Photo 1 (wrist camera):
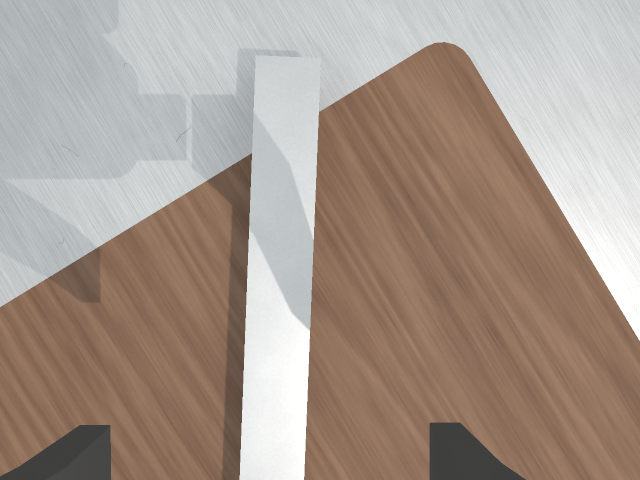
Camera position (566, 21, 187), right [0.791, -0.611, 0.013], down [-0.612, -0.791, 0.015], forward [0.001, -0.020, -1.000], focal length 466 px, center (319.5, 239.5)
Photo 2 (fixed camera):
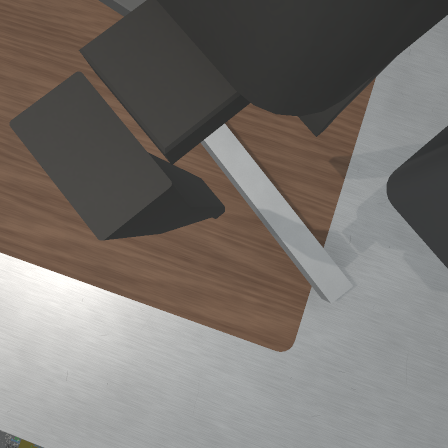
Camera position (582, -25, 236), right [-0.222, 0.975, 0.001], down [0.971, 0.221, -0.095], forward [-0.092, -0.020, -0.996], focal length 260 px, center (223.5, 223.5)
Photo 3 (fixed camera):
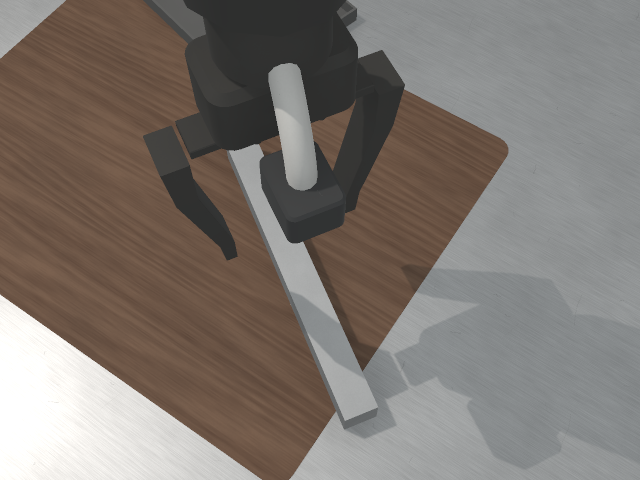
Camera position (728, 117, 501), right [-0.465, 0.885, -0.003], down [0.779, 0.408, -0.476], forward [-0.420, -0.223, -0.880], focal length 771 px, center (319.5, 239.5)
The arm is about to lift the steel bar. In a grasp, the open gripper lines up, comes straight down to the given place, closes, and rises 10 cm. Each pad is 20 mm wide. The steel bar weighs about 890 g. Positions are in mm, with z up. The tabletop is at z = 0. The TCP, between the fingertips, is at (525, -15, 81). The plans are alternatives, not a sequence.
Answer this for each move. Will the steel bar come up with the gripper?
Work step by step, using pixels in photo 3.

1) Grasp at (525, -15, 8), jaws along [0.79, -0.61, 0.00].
Open fingertips: (242, 292) and (336, 253)
Their height above the table: 8 mm
Way in: clear.
The fingers overlap it by 14 mm from their tips.
Width at the pads: 23 mm
Once gripped, the pads press on it head-on.
Weight: about 890 g
Center of mass: (295, 269), 1 mm horizontally from the middle of where it's gripped
The pads can hold that.
Answer: Yes

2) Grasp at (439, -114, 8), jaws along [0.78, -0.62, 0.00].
Open fingertips: (189, 148) and (276, 117)
Their height above the table: 8 mm
Way in: clear.
Between the pads: nothing. They close 5 mm to the side of it.
Answer: No

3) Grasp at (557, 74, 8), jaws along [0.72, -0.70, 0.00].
Open fingertips: (332, 383) and (434, 350)
Their height above the table: 8 mm
Way in: a finger hits the steel bar at (337, 391).
Answer: No
